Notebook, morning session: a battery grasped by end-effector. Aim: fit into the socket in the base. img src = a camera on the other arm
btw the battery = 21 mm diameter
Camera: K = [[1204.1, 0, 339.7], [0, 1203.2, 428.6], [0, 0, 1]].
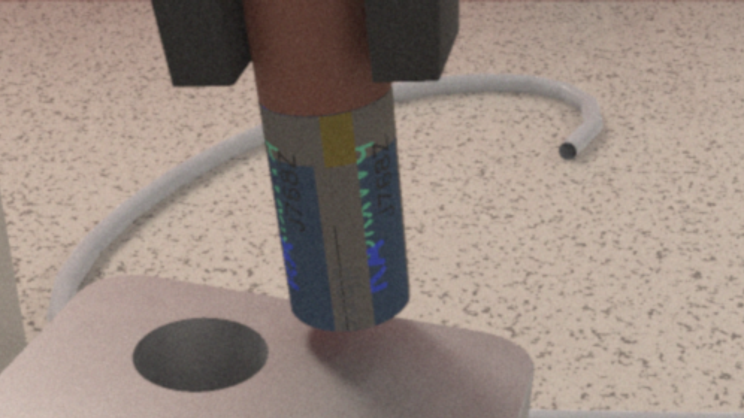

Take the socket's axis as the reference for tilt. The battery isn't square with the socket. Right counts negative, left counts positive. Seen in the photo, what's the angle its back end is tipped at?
6.9°
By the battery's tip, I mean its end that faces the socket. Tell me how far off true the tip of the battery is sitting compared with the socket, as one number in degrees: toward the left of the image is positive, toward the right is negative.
-6.9°
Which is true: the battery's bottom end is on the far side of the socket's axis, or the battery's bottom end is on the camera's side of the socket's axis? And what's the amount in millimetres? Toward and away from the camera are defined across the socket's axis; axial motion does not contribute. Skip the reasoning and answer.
Far side, 6.6 mm
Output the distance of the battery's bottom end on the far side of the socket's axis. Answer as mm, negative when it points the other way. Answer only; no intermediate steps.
6.6
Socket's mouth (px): (200, 353)
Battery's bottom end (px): (350, 300)
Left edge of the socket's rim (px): (132, 354)
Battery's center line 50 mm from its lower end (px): (315, 13)
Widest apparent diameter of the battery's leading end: 120 px
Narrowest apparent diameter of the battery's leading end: 62 px
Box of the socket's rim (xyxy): [132, 317, 268, 392]
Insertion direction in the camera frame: [-0.01, 0.80, 0.60]
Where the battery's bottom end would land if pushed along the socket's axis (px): (350, 329)
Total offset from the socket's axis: 26.9 mm
